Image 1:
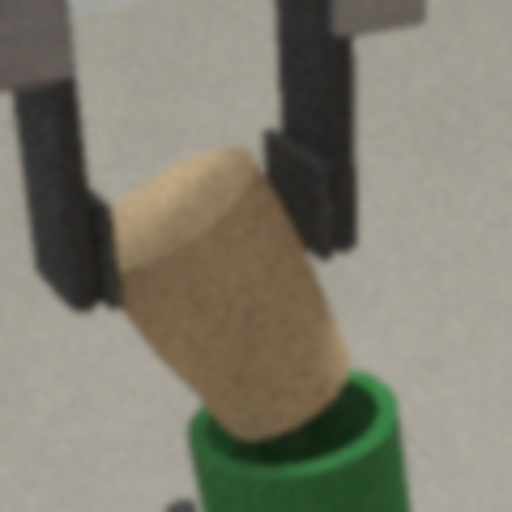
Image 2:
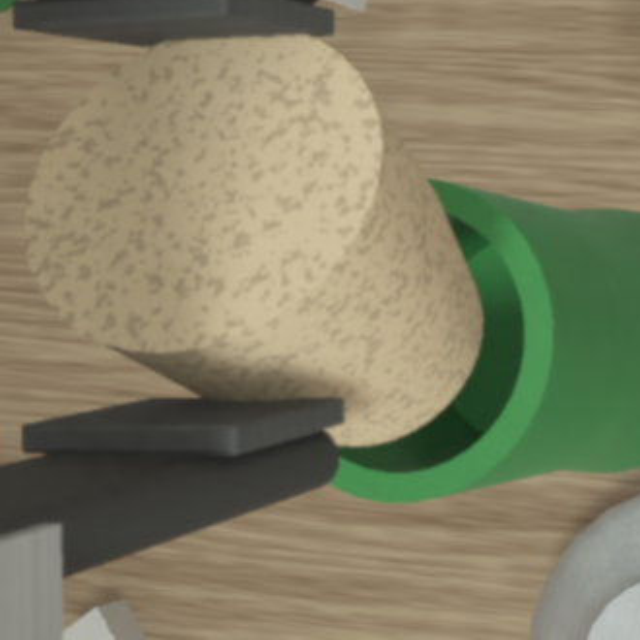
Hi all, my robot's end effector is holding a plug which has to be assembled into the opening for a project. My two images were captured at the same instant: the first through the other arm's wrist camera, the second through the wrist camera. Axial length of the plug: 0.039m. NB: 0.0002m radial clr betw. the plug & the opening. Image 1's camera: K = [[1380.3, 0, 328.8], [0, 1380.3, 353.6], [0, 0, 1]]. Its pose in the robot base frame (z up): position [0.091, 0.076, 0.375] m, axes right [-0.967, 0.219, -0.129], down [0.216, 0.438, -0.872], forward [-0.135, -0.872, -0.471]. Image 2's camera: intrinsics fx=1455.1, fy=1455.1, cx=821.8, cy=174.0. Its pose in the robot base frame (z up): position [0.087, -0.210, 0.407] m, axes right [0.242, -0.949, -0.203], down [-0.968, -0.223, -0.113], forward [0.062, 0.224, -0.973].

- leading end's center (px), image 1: [287, 388]
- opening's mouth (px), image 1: [292, 417]
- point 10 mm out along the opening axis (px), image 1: [283, 368]
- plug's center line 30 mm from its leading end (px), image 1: [198, 253]
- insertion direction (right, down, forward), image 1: [0.13, 0.87, 0.47]
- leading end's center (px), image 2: [374, 337]
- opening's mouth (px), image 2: [400, 338]
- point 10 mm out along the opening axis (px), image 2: [355, 337]
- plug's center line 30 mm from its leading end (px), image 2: [251, 223]
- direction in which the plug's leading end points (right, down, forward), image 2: [0.11, 0.45, 0.89]
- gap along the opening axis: 0.6 cm
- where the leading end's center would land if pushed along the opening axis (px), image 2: [400, 338]
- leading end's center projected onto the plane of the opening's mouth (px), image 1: [292, 417]
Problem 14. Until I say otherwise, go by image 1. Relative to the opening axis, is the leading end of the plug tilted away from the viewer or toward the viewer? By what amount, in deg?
away, 2.7°
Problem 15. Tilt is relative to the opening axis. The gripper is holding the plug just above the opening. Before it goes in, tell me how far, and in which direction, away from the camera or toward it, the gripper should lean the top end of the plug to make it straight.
2.7 degrees, away from the camera
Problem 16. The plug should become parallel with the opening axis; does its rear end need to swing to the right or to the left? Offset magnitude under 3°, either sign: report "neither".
right
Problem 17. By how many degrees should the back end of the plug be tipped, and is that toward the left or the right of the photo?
20.7°, toward the right.
